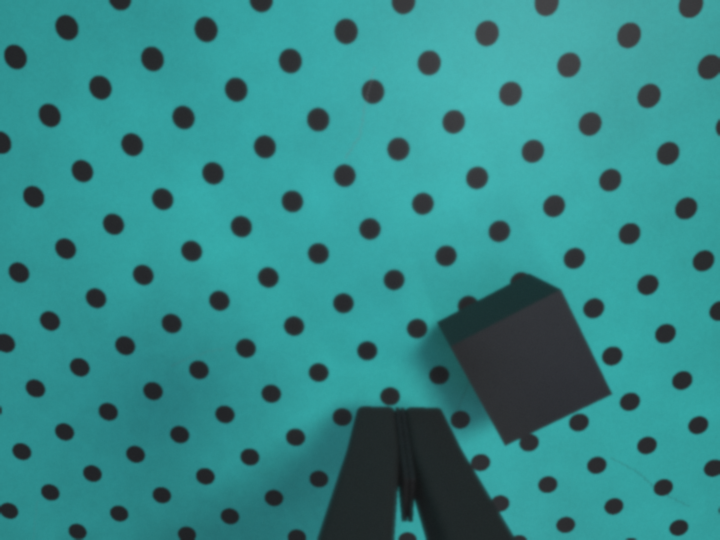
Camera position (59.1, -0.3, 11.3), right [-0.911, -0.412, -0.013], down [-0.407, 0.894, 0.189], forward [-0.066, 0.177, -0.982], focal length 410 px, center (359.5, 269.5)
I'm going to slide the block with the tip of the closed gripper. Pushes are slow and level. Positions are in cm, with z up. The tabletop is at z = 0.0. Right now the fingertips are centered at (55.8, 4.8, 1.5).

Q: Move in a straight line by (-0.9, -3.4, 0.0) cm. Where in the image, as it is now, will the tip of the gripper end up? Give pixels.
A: (489, 325)

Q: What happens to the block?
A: It slides, and turns clockwise by about 40° (seen from above).

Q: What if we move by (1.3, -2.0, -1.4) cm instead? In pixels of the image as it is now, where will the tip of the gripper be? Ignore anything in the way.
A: (381, 322)
